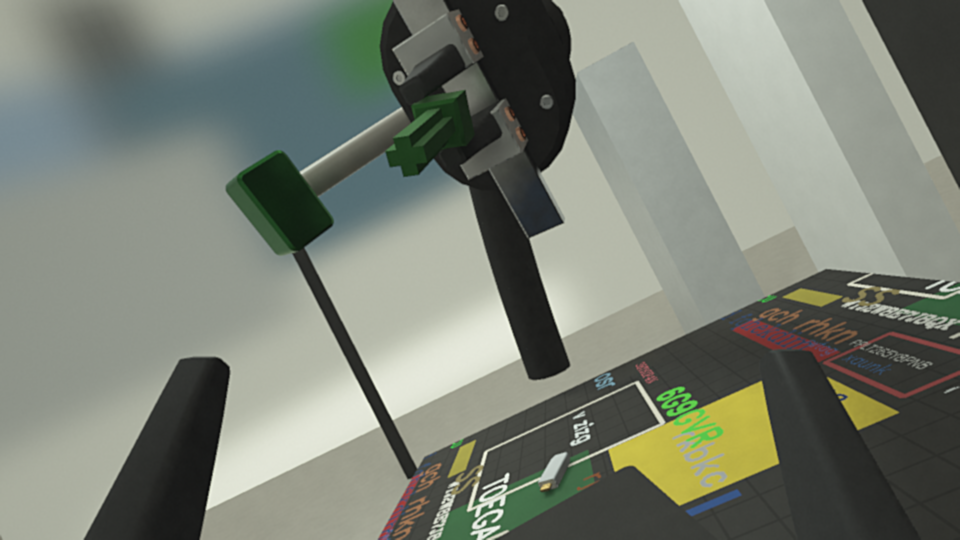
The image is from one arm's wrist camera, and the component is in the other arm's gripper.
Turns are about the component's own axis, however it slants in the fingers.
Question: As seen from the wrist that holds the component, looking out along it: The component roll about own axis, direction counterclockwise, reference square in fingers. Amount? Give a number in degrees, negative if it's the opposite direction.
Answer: +19
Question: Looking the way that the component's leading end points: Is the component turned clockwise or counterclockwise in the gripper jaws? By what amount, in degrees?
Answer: counterclockwise, 19°
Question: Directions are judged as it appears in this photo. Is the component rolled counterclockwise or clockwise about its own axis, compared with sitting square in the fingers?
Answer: clockwise
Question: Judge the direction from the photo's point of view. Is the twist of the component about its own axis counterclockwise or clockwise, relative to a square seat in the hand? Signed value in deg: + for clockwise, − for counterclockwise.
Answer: +19
